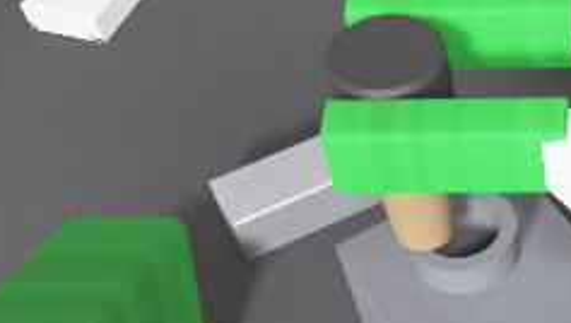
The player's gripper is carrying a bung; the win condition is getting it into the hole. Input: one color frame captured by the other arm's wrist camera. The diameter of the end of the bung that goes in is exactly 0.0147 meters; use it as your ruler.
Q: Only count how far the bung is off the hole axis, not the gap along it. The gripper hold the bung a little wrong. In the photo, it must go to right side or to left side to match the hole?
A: Right side
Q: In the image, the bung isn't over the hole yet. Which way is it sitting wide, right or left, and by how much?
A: Left, 7 mm
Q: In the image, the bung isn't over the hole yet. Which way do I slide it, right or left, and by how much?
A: Right, 7 mm
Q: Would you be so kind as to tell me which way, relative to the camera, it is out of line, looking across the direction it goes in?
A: Away from the camera
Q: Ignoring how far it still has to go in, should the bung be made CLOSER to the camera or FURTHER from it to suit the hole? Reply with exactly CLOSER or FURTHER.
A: CLOSER
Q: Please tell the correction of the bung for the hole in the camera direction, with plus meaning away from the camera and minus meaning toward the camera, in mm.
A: -2 mm
